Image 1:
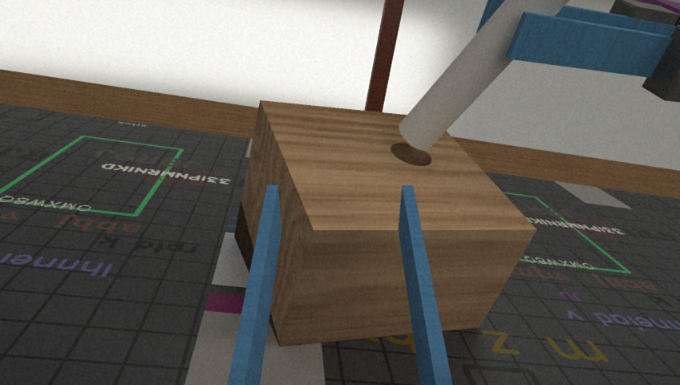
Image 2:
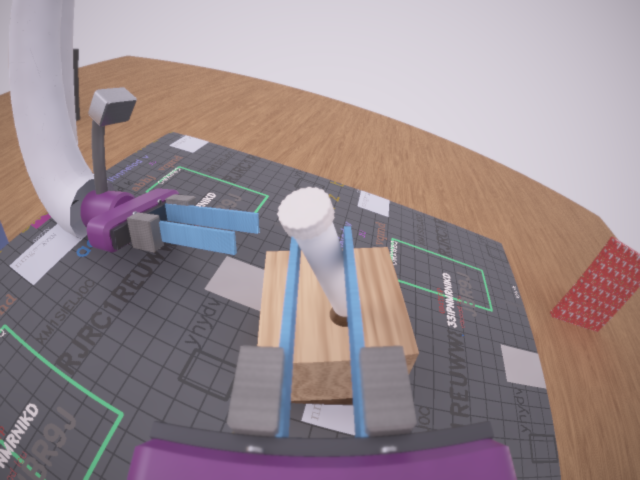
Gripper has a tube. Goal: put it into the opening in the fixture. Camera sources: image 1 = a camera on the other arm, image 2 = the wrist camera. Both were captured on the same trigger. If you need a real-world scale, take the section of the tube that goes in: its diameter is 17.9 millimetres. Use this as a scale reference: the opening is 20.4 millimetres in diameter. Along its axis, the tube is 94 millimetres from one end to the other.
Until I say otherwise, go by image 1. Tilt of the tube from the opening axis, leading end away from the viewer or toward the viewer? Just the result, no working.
away
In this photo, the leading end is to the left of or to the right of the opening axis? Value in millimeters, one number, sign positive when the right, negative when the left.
-2
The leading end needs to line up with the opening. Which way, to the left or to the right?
right
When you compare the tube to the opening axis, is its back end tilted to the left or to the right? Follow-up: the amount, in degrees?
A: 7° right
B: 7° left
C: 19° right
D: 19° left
C
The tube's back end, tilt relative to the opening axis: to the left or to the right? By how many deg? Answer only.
right, 19°
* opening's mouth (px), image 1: (411, 154)
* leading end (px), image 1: (413, 137)
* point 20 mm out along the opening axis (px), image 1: (425, 116)
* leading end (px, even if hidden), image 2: (346, 304)
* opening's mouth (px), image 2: (344, 314)
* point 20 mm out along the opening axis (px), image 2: (346, 294)
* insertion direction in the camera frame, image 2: [0.00, 0.79, 0.62]
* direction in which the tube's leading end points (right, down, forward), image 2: [0.25, 0.60, 0.76]
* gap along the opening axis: 8 mm
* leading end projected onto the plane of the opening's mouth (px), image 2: (346, 312)
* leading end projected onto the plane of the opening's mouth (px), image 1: (407, 152)
